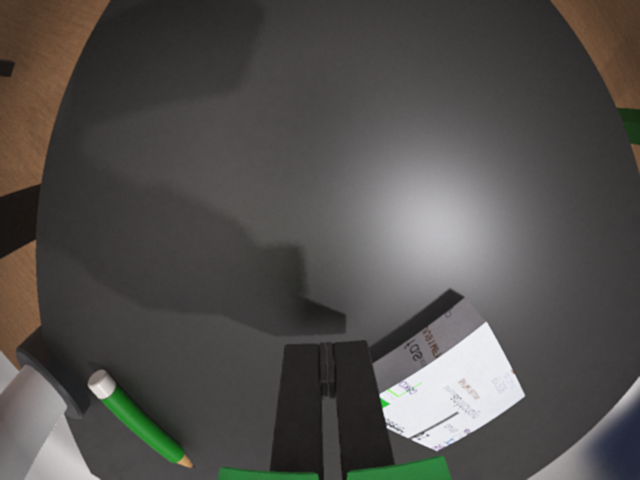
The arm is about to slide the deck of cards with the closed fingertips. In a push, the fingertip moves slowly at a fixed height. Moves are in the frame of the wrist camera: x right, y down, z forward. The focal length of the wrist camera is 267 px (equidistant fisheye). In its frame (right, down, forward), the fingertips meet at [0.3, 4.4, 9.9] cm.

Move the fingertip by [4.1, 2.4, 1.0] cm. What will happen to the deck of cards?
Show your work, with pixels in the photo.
The push goes from [326, 351] to [411, 383].
In the photo, it goes mostly right.
The center of mass is at [451, 393].
The push's line passes through the center of mass.
Pushing right, through the center of mass, slides it with almost no turn.
Answer: It slides along with almost no turn.

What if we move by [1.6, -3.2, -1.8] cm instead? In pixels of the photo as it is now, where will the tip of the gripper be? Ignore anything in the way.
[378, 279]
